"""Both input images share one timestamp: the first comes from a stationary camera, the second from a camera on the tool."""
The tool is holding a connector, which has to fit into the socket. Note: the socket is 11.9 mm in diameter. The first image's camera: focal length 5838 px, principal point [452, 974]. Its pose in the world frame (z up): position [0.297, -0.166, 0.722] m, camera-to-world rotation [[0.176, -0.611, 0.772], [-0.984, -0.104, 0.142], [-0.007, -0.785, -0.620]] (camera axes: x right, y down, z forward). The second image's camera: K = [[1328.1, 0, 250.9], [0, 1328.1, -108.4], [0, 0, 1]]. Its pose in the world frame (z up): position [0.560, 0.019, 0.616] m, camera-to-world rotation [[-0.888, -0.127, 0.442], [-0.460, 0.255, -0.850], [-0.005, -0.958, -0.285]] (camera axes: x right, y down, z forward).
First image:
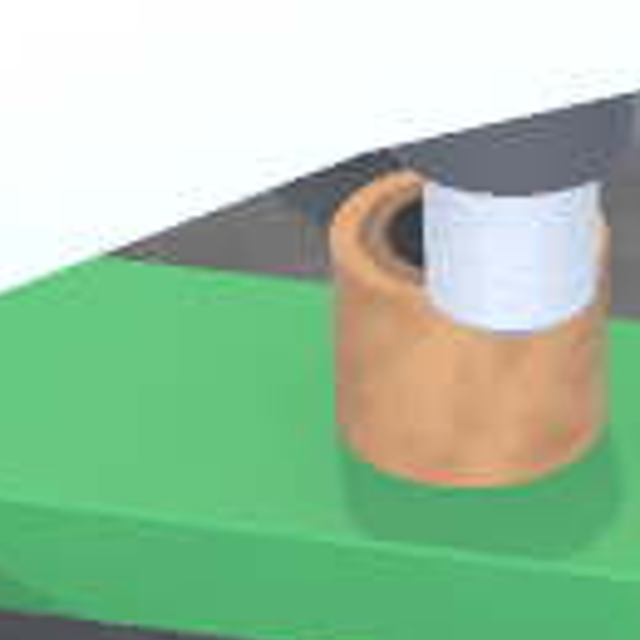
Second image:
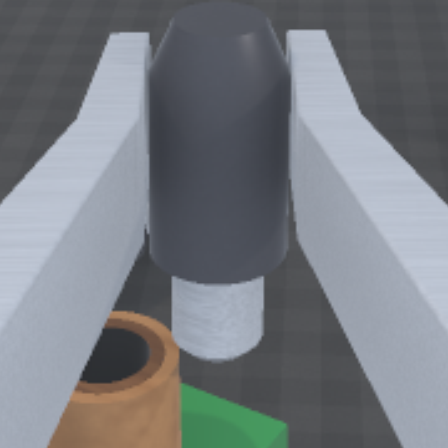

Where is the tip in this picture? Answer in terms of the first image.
[510, 305]

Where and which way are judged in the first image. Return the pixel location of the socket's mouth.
[468, 232]

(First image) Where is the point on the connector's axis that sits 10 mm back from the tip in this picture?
[511, 178]

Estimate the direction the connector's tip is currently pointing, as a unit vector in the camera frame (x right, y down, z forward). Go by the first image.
[0.00, 0.77, 0.64]

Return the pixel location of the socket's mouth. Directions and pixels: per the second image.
[104, 354]

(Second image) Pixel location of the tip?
[217, 341]

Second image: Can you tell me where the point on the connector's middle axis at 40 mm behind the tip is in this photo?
[220, 54]

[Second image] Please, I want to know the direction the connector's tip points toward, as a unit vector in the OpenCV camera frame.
[-0.02, 0.96, 0.29]

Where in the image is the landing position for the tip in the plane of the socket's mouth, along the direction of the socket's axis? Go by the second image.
[217, 362]

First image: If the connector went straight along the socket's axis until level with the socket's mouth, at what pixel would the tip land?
[510, 343]

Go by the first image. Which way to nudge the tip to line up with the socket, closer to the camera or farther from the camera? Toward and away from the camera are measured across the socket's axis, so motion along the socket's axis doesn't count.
Farther

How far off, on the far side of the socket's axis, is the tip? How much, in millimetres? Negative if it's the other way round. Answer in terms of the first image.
-14.6
